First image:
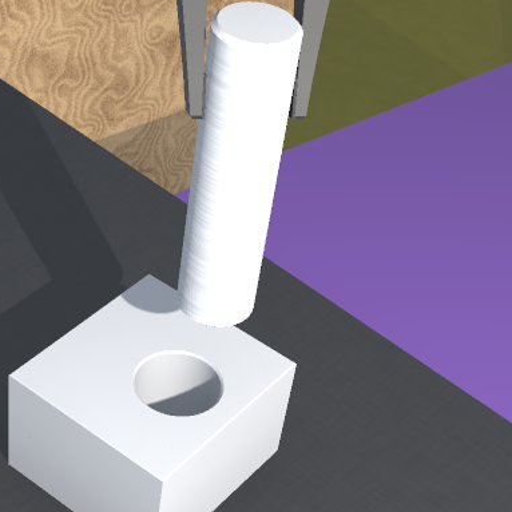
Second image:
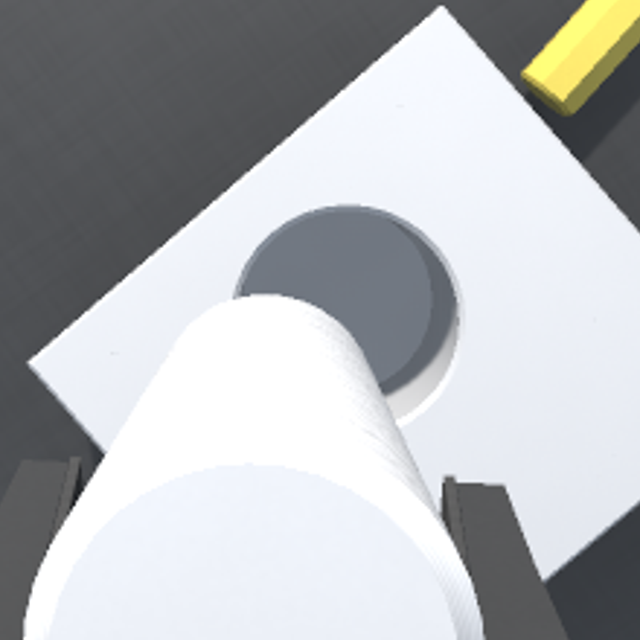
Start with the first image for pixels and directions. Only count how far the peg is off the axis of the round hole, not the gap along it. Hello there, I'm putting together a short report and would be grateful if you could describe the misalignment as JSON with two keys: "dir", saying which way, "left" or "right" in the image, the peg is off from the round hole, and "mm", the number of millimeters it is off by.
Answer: {"dir": "right", "mm": 10}
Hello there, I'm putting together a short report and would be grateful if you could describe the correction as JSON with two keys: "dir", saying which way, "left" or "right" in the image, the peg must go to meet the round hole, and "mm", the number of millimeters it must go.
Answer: {"dir": "left", "mm": 10}
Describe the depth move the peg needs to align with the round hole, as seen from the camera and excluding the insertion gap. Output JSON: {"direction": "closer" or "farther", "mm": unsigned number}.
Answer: {"direction": "closer", "mm": 12}
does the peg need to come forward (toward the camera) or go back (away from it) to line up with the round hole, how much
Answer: forward, 12 mm
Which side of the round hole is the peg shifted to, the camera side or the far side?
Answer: The far side, 12 mm.
